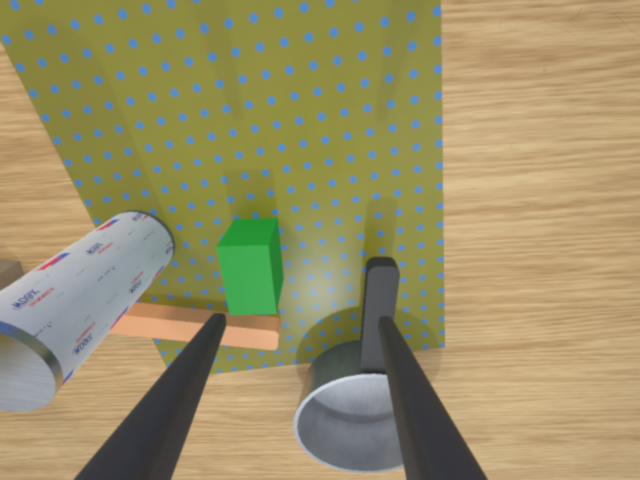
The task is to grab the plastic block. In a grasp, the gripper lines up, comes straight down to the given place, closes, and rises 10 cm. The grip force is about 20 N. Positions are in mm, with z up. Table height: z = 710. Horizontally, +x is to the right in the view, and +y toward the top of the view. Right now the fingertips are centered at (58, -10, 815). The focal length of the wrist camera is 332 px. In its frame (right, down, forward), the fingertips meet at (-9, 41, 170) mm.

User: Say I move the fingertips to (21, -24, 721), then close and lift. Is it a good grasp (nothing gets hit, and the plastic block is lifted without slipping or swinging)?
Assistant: Yes
